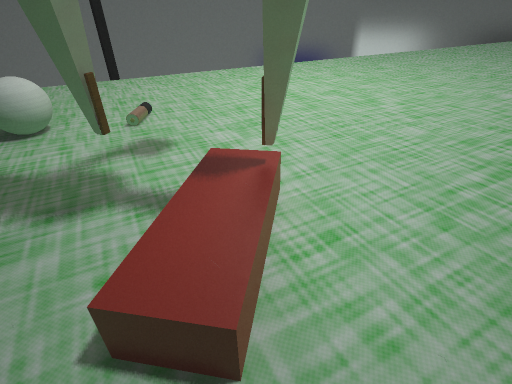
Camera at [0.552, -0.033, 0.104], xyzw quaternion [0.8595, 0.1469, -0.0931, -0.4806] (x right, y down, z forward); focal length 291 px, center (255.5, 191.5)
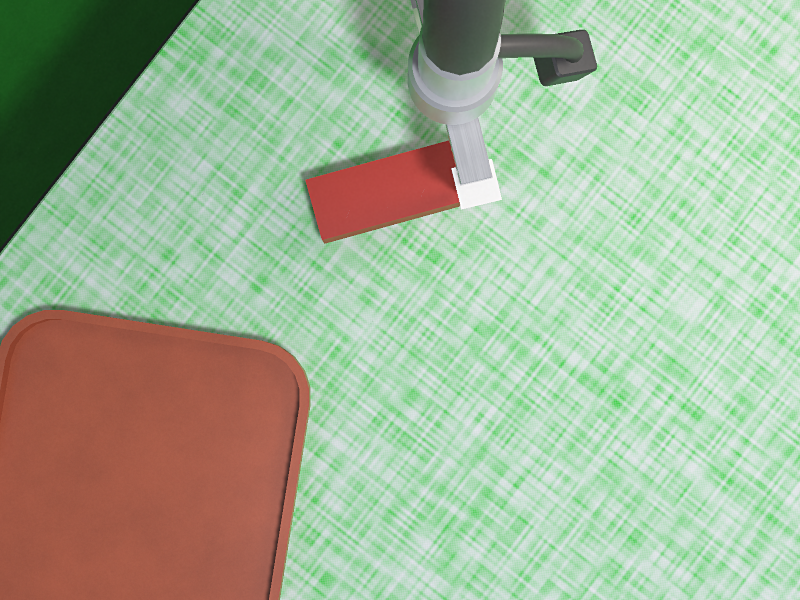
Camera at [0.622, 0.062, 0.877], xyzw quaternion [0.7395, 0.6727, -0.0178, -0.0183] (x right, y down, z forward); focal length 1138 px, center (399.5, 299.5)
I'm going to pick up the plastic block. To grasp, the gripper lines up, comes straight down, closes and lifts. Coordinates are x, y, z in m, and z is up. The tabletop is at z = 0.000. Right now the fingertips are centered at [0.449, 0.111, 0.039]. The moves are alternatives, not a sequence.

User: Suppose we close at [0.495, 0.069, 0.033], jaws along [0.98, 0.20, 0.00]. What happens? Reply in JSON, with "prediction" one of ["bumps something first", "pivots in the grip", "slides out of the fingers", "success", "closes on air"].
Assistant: {"prediction": "closes on air"}

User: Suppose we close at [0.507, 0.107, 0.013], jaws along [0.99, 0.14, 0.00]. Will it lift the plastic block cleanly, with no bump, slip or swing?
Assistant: Yes.

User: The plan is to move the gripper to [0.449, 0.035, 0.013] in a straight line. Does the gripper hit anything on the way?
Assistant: Yes.

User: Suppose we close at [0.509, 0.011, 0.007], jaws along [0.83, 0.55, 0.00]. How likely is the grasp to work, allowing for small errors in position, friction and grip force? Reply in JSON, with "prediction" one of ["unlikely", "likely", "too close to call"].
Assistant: {"prediction": "unlikely"}

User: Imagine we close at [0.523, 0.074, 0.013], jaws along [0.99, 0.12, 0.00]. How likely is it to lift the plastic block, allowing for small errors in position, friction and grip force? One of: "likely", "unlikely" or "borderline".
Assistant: borderline

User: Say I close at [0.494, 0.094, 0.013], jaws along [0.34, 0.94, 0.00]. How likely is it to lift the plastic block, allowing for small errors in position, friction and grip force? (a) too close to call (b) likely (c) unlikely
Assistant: c

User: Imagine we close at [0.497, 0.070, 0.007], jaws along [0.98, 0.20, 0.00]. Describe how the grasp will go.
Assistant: It's held firmly, and lifts cleanly.

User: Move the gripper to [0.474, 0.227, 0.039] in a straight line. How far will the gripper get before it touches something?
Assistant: All the way

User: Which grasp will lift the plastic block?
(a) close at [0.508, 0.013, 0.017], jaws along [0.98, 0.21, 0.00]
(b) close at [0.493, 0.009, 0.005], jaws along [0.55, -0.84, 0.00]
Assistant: (a)

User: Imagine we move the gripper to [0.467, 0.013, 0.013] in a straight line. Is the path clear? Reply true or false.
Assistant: false

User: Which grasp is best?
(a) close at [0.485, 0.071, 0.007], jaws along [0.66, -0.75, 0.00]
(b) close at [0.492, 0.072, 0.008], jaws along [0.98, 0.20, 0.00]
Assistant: (b)

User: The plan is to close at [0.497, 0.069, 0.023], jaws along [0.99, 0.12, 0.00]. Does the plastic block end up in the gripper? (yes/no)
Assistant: yes

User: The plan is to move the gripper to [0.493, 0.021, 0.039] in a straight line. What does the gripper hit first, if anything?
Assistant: Nothing

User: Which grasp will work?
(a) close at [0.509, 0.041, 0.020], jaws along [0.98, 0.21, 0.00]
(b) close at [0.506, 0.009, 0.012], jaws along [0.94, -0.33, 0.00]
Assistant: (a)

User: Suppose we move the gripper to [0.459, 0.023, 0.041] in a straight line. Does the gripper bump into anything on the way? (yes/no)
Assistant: no
